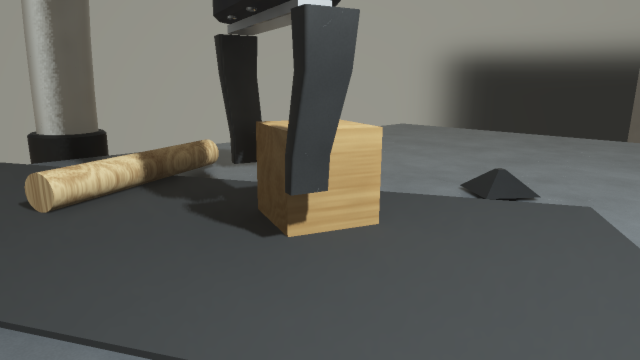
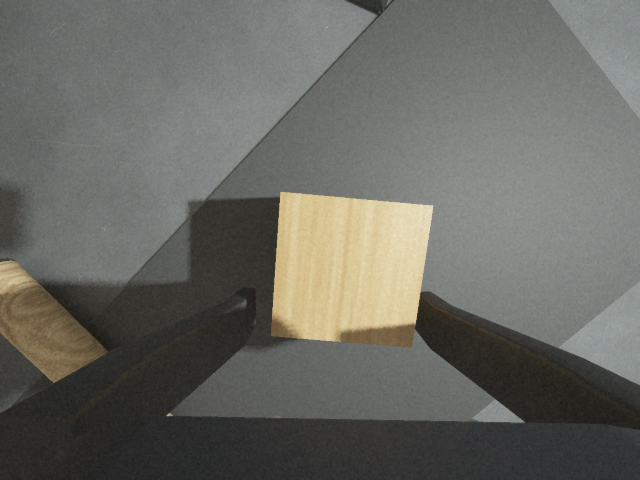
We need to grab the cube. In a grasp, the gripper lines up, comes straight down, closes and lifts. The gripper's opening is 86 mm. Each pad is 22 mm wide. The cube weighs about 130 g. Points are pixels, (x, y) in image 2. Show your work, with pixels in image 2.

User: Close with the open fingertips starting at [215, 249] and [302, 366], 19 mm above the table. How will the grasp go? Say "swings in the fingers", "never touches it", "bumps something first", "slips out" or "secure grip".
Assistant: Way in: clear.
Between the pads: nothing. They close 4 mm to the side of it.
Answer: never touches it
